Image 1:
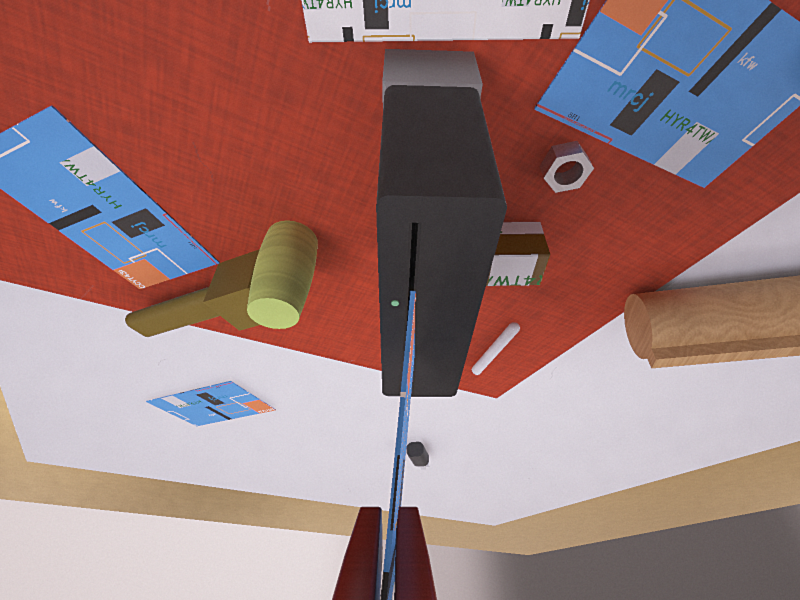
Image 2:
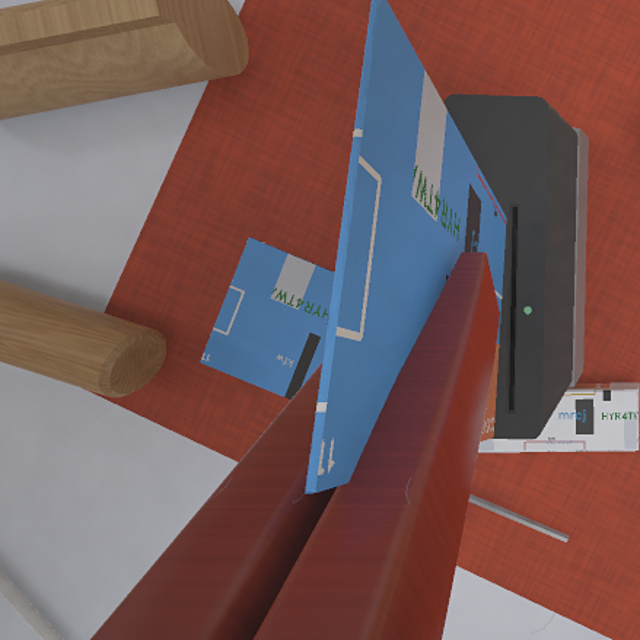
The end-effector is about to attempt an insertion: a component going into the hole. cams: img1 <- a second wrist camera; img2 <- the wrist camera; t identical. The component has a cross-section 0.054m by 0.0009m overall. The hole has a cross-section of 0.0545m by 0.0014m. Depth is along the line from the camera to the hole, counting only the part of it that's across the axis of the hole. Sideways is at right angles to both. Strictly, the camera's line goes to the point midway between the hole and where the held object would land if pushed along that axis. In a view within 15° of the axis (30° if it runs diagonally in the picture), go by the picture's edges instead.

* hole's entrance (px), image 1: (410,302)
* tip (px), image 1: (412,333)
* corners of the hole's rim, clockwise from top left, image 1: (411,228), (418,228), (409,354), (405,354)
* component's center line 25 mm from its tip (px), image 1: (403,438)
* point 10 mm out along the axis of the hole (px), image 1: (410,333)
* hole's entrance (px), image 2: (512,309)
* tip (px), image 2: (498,322)
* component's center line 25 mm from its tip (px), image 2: (476,306)
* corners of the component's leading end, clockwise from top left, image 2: (502,222), (506,223), (494,431), (490,431)
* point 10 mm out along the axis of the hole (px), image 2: (501,315)
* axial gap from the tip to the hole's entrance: 10.9 mm
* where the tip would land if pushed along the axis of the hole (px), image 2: (510,315)
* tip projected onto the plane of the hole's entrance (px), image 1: (412,299)
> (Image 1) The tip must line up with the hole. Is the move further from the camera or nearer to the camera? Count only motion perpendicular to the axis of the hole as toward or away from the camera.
further
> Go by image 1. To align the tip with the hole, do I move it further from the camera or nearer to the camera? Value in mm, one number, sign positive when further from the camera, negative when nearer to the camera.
1.5
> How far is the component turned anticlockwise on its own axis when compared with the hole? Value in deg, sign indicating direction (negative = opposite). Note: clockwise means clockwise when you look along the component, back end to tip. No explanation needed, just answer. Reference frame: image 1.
2
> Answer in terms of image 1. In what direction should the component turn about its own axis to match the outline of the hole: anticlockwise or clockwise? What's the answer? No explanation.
clockwise
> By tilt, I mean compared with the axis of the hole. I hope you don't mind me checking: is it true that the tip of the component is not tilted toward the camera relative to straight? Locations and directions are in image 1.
No
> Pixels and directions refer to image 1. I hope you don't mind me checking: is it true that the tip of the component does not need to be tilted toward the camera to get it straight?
Yes
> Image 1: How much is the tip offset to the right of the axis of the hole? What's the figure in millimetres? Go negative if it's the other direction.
0.5
